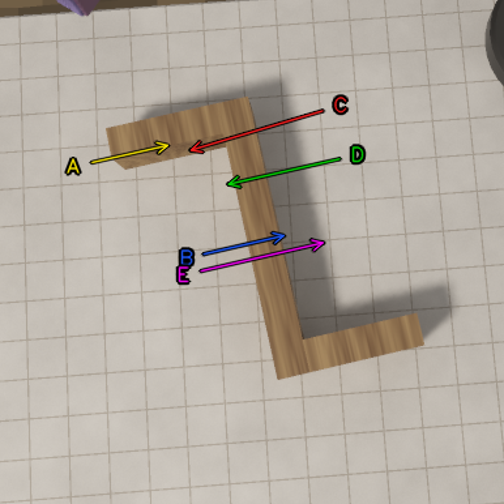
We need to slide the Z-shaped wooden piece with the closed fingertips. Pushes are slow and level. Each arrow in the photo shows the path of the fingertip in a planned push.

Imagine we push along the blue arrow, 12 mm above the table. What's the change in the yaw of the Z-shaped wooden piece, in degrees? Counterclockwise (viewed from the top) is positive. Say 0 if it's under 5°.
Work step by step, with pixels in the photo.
The push goes from (203, 254) to (283, 235).
In the photo, it goes mostly right.
The center of mass is at (264, 238).
The push's line passes through the center of mass.
Pushing right, through the center of mass, slides it with almost no turn.
Answer: 0
